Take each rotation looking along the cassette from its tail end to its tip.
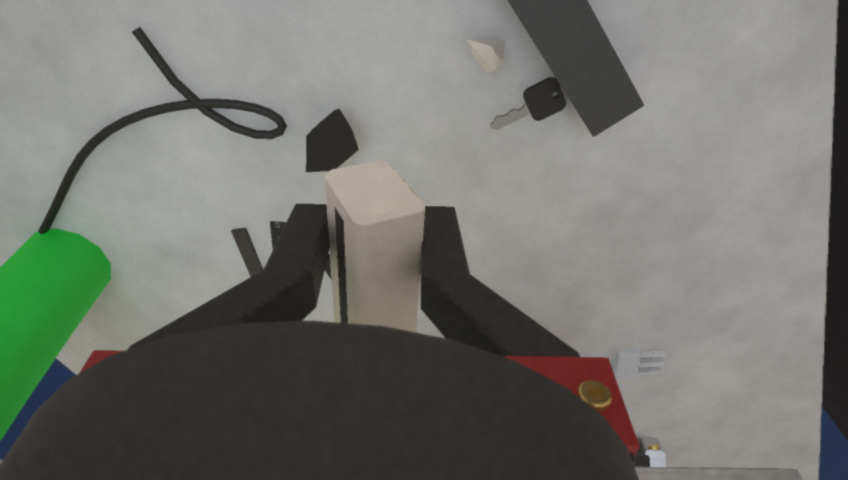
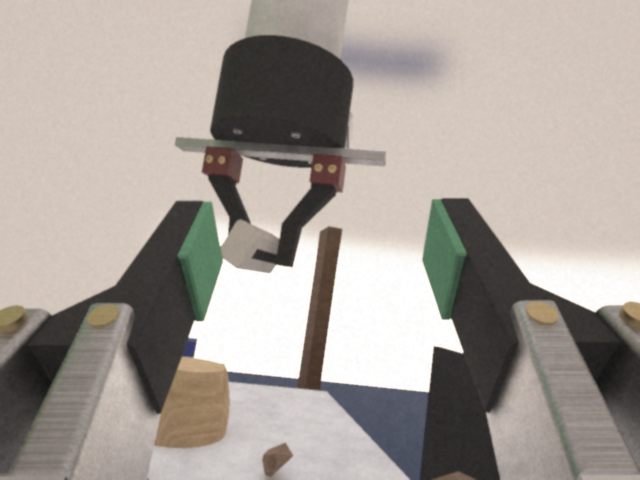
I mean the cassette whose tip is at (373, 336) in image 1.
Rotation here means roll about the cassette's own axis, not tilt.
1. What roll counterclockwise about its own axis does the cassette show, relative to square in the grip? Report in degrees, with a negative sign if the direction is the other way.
26.4

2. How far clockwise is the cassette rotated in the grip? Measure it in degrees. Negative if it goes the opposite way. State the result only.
-26.4

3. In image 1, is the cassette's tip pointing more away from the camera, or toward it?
away
